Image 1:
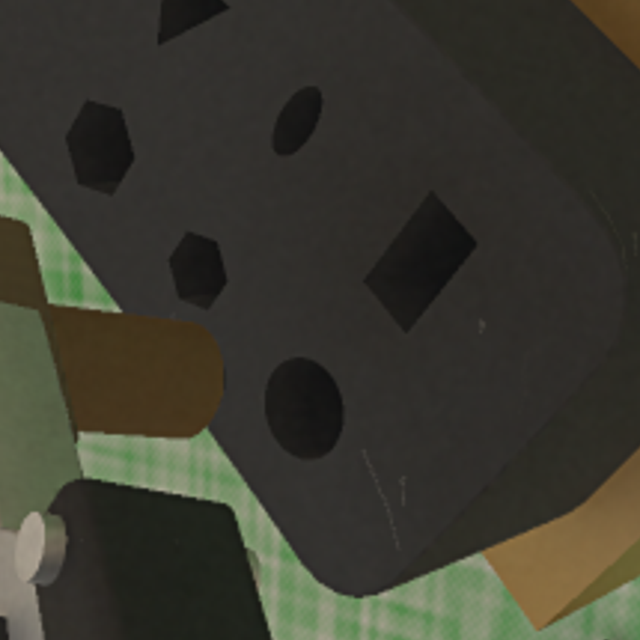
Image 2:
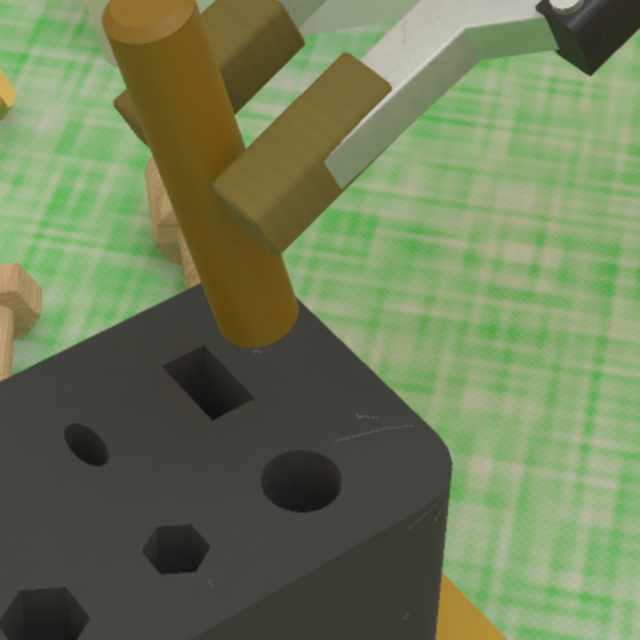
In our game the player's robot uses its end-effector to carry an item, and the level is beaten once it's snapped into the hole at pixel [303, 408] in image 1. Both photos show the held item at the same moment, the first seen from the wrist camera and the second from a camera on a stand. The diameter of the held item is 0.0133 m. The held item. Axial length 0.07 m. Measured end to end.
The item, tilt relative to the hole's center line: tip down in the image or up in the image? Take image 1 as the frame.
Down
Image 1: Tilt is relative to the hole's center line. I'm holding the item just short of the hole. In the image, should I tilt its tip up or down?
Up
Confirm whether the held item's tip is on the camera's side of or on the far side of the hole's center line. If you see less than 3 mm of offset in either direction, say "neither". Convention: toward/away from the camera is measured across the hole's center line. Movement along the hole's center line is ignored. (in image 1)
Camera's side
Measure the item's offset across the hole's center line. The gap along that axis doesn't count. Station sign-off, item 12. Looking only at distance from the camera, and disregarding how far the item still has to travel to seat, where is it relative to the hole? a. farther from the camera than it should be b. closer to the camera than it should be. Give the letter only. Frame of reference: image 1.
b
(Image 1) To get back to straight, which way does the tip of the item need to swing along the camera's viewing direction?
Away from the camera
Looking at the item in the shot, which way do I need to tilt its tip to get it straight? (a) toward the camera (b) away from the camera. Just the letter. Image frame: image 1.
b
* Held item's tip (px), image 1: (195, 381)
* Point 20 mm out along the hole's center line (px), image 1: (202, 433)
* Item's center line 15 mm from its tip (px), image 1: (91, 371)
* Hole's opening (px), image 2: (301, 480)
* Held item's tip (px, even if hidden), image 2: (260, 320)
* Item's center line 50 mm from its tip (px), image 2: (182, 105)
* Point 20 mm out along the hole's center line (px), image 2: (303, 400)
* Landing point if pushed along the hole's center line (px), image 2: (259, 440)
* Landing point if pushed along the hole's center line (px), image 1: (347, 349)
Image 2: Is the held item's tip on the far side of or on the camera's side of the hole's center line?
Far side
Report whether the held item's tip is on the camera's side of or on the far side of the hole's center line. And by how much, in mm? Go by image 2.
Far side, 8.8 mm
